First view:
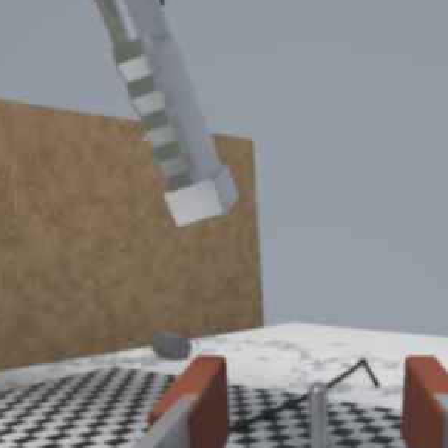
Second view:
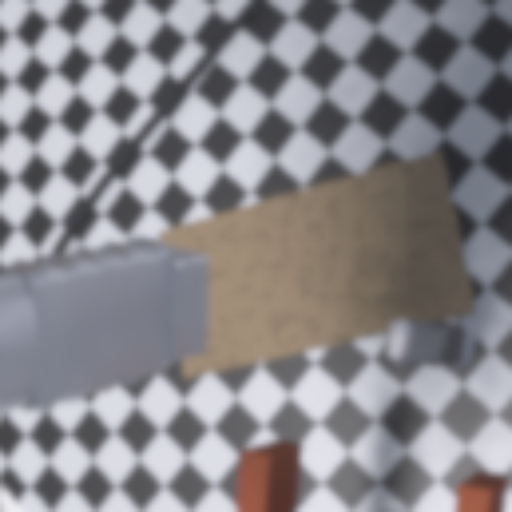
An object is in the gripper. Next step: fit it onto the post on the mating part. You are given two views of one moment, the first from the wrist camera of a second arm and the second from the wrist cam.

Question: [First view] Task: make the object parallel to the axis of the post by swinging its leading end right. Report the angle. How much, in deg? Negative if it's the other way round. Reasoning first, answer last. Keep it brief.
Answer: Leading end at [209, 212]
30 mm back along its center line: [164, 93]
If it were straight, that would be at [199, 92]
The difference has a component of 32.7 px left
At about 3.94 px/mm, that's 32.7 / 3.94 = 8.3 mm
Its back end leans asin(8.3 / 30) = 16° that way, so its leading end points right
Answer: -16
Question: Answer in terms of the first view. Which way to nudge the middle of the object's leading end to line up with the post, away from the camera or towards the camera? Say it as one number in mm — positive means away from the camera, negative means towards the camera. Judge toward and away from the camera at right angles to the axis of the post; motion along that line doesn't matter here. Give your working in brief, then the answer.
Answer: The first view: leading end at [209, 212], post at [317, 384]
The second view: leading end at [181, 297], post at [397, 340]
Let g be the gap along the axis, d the offset away from the first view's camera, and s the offset to the right in the first view
s ≈ -28.2 mm
In the first view it looks 49.0 mm out along the axis: 0.97 g + 0.24 d + 0.02 s = 49.0
In the second view it looks -5.2 mm across the axis (down is positive): -1.0 d - 0.06 s = -5.2
Solving: g = 49.4 mm, d = 6.9 mm
Answer: -6.9
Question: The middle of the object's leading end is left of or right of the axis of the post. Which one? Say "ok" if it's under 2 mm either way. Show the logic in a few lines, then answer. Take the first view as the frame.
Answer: Leading end at [209, 212], post at [317, 384]
Gap along the axis ≈ 49.4 mm
Pushed straight on, it lands at [223, 383]
Its miss has a component of 93.9 px left
Scale that way ≈ 3.33 px/mm
Offset = 93.9 / 3.33 = 28.2 mm
Answer: left
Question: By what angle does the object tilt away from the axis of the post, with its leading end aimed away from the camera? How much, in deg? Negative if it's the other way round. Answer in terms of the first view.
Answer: 14
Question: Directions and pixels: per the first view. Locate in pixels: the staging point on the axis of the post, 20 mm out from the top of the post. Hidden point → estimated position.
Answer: [315, 316]
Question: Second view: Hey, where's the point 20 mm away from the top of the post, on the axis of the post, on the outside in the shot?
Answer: [368, 338]
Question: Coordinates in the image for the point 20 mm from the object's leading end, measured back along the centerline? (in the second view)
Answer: [105, 317]
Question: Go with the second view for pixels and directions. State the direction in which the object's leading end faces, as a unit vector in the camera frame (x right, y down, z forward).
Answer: [0.68, -0.22, 0.70]
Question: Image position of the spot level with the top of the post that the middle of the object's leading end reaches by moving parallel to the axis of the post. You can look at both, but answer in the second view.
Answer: [283, 309]
